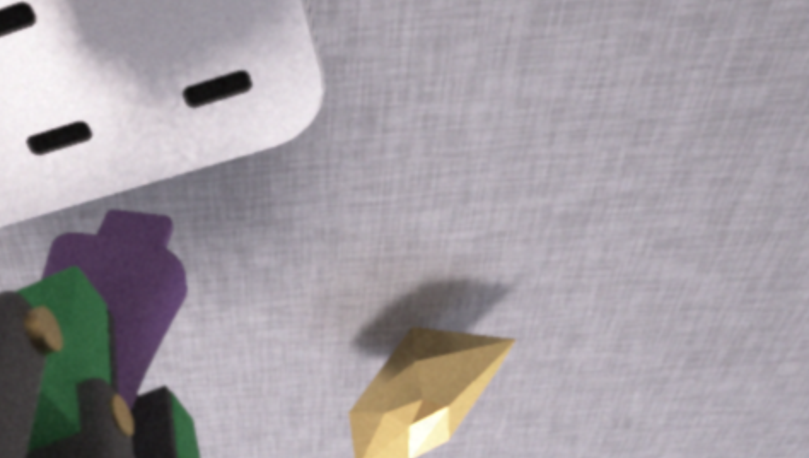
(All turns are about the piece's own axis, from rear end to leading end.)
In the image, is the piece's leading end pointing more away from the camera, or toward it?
away
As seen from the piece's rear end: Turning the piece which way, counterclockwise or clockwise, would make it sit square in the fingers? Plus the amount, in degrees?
counterclockwise, 18.9 degrees
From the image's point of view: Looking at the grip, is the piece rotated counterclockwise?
no
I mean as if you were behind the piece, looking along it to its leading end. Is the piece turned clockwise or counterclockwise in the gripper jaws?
clockwise
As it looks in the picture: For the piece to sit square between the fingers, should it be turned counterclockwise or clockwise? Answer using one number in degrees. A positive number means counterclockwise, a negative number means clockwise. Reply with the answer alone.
18.9
